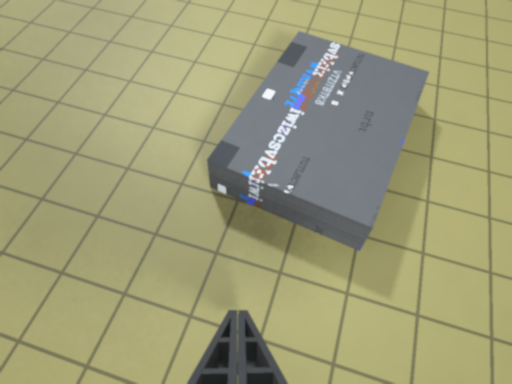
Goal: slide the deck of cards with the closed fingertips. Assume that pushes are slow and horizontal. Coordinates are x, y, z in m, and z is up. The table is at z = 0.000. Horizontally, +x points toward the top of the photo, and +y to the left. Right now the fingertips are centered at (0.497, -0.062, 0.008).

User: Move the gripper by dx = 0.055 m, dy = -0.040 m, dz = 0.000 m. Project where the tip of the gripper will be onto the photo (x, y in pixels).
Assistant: (339, 182)

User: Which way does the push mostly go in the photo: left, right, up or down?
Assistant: up

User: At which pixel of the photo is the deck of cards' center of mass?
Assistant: (325, 126)

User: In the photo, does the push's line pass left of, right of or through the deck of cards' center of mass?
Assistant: Right of it

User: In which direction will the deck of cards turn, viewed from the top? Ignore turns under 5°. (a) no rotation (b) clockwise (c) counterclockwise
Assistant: c
